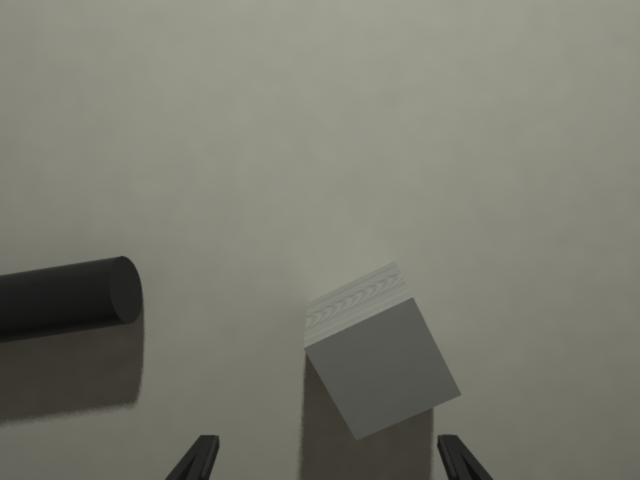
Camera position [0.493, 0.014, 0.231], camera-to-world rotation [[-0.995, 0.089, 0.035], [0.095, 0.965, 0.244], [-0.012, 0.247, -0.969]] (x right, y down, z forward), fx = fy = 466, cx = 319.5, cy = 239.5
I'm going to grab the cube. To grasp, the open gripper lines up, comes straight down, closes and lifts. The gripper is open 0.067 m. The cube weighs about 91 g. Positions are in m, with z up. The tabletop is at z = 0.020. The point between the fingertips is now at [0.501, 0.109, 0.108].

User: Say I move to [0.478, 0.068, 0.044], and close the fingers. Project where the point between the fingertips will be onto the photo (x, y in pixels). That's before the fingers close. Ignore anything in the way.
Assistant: [374, 250]

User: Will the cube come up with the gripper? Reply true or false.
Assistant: false

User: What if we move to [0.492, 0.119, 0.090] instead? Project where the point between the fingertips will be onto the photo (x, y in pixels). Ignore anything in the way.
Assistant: [357, 431]

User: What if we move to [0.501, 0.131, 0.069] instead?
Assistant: [332, 423]

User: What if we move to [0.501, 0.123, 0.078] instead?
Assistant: [330, 420]
